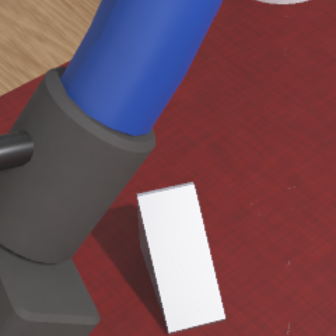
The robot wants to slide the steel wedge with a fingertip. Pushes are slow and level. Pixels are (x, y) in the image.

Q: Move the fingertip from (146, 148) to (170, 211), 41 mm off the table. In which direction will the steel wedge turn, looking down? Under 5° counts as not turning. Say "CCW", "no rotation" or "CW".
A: no rotation
